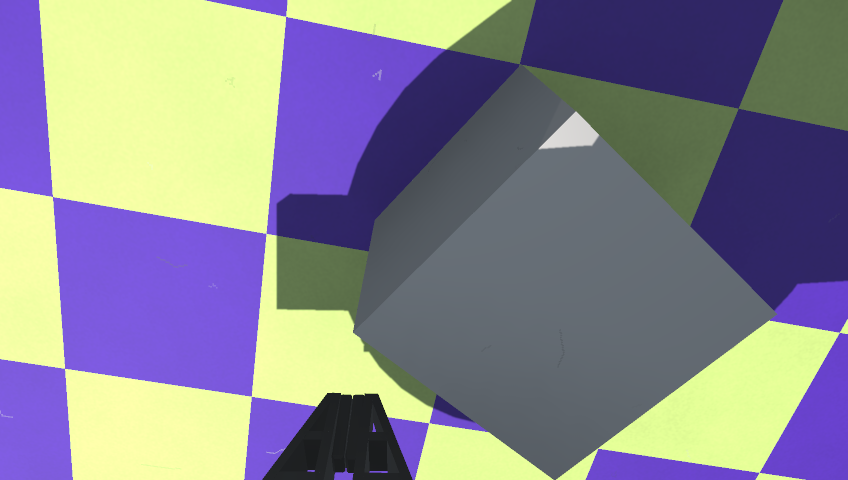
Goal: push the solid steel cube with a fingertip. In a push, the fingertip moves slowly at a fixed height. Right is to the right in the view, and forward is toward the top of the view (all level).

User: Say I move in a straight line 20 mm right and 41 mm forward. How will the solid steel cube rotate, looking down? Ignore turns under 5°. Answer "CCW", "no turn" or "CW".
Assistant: CW
